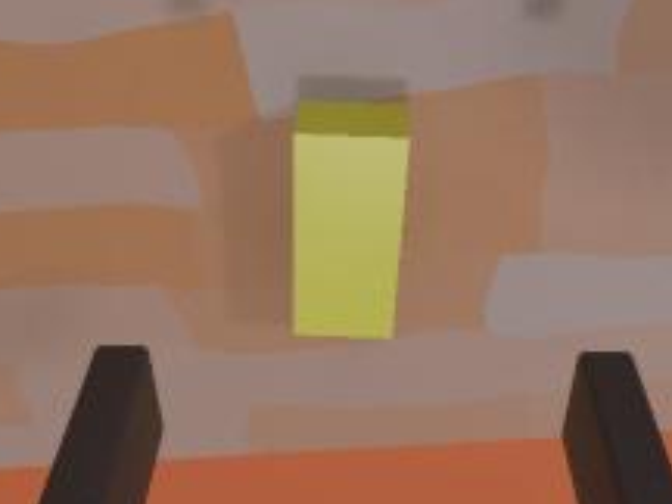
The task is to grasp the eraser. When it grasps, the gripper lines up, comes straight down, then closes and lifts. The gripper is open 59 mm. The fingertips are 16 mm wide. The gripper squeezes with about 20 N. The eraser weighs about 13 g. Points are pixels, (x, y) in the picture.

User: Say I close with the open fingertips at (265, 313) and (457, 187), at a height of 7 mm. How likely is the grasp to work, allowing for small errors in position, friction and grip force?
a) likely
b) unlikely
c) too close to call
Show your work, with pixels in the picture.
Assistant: Way in: clear.
The fingers overlap it by 6 mm from their tips.
Width at the pads: 44 mm
Once gripped, the pads press on it head-on.
Weight: about 13 g
Center of mass: (347, 225), 10 mm horizontally from the middle of where it's gripped
The pads can hold that.
Answer: a
